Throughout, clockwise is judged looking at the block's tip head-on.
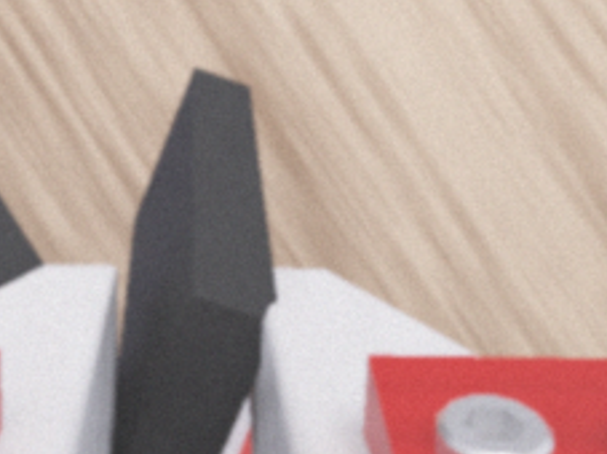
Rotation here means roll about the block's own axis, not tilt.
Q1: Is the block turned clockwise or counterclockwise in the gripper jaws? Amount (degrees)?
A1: 20° counterclockwise

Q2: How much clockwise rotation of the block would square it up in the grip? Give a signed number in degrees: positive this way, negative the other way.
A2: 20
